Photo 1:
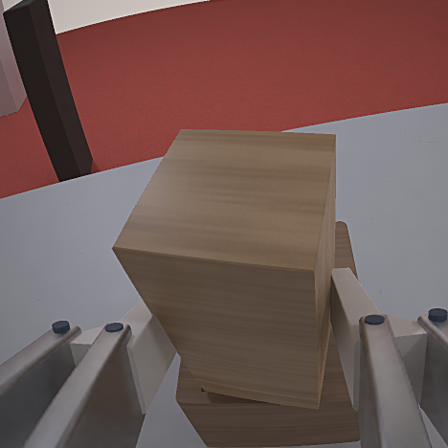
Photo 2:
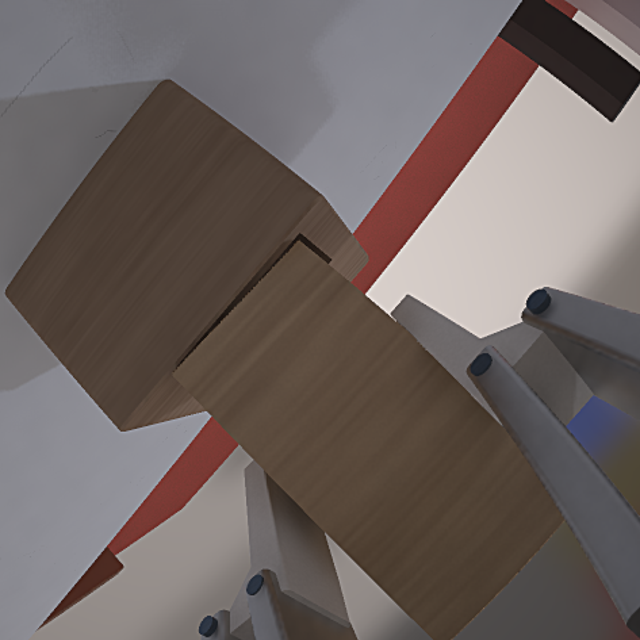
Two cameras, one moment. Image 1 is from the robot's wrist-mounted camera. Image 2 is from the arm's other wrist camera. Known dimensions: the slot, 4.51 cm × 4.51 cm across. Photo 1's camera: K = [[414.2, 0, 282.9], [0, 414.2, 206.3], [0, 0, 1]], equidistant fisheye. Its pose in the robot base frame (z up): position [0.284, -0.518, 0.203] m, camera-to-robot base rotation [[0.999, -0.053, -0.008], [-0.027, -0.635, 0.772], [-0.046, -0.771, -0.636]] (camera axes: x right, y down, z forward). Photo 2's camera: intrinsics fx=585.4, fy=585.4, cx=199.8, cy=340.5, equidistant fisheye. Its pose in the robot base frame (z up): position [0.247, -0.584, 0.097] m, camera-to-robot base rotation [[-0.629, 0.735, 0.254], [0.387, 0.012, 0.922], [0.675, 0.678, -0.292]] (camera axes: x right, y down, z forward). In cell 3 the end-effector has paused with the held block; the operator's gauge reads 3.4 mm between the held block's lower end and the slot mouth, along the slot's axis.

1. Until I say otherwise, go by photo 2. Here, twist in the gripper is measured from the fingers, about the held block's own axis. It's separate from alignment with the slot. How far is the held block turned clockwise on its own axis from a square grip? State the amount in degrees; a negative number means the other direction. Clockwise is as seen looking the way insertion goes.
+12
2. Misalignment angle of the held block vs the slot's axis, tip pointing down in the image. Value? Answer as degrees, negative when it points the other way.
+1
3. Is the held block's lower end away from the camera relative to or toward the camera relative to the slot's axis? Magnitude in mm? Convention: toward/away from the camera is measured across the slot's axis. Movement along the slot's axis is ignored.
Toward, 5 mm
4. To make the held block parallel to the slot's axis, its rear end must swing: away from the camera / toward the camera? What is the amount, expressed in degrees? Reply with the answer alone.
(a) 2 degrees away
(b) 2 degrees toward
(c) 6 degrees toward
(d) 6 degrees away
d
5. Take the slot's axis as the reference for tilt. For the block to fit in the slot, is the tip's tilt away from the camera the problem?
Yes
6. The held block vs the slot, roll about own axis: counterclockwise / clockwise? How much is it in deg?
Clockwise, 12 degrees
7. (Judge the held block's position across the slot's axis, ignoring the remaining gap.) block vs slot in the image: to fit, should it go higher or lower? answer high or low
high
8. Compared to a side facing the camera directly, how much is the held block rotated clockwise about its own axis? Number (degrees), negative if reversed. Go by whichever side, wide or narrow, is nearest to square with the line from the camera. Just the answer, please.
+2
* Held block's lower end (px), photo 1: (271, 350)
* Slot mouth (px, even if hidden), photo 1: (259, 342)
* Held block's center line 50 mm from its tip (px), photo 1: (254, 279)
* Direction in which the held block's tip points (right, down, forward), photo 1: [0.08, 0.70, 0.71]
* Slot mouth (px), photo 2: (265, 308)
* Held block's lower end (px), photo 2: (255, 329)
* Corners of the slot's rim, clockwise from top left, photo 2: (299, 232), (332, 259), (239, 365), (182, 369)
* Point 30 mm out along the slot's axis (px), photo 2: (343, 382)
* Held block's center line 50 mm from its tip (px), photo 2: (392, 458)
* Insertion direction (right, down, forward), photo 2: [-0.67, -0.68, 0.29]
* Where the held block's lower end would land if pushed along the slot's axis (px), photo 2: (247, 321)
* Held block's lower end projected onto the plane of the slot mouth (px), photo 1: (271, 354)
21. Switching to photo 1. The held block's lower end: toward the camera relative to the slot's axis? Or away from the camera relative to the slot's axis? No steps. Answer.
Toward
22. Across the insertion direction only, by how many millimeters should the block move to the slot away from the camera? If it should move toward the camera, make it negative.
+7 mm
